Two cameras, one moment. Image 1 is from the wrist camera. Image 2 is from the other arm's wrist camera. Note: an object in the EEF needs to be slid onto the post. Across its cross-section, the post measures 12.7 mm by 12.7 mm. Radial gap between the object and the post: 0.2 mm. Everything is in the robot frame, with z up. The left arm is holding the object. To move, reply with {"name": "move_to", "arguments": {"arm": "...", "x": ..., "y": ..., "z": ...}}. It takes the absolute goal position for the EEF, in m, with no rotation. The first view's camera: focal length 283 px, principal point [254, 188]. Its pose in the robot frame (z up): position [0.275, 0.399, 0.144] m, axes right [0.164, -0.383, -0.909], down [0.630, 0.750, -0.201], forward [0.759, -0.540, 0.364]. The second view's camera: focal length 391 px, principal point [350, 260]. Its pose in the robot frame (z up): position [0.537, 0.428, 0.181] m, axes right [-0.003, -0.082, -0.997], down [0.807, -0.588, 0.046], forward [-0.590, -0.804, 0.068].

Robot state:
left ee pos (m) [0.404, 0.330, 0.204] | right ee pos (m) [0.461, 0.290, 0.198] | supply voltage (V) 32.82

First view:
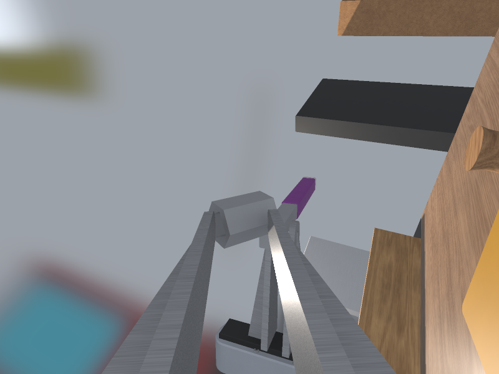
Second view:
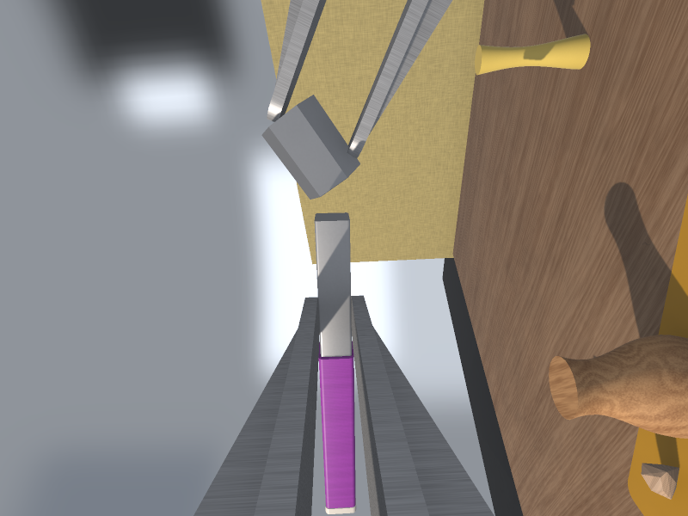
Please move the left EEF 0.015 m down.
{"name": "move_to", "arguments": {"arm": "left", "x": 0.404, "y": 0.330, "z": 0.189}}
